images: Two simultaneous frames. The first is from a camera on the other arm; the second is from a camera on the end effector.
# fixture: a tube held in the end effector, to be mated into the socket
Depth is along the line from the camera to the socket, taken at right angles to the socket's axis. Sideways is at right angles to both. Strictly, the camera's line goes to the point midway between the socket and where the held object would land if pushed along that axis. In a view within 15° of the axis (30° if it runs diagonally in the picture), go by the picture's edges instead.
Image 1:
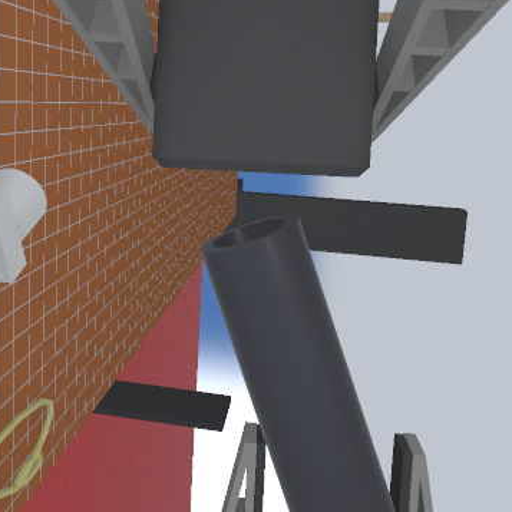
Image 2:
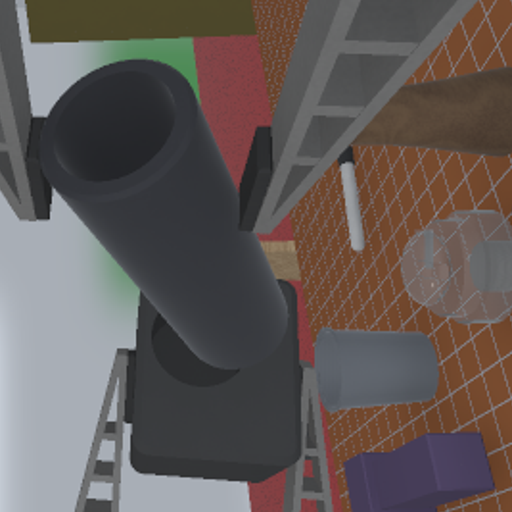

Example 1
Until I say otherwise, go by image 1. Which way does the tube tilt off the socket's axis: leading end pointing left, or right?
Left
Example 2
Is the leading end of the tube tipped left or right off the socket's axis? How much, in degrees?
Left, 21°
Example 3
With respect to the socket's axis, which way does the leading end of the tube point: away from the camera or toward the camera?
Toward
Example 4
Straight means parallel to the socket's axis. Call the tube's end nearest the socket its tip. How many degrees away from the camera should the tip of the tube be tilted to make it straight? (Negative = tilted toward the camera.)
3°
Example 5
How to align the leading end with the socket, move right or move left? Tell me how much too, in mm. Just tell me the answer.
Right, 6.2 mm
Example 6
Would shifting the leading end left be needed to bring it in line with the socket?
No
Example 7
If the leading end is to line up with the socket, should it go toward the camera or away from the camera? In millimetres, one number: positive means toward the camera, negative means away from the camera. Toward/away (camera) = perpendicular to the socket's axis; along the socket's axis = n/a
0.3
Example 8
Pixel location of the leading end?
(249, 232)
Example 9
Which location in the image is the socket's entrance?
(277, 167)
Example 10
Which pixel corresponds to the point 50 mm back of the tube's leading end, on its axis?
(312, 420)
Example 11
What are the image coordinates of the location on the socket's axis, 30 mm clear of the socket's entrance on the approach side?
(271, 290)
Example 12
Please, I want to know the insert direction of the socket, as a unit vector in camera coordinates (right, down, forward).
[0.05, -1.00, -0.03]
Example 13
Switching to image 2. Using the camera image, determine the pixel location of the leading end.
(233, 318)
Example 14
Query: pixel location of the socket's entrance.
(200, 338)
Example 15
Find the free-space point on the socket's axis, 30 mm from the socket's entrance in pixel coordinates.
(215, 298)
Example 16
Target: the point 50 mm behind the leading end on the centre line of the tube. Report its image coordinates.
(172, 220)
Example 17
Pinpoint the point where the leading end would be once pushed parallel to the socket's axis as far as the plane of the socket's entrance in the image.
(224, 337)
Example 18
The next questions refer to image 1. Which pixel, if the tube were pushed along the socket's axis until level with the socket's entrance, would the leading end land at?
(252, 166)
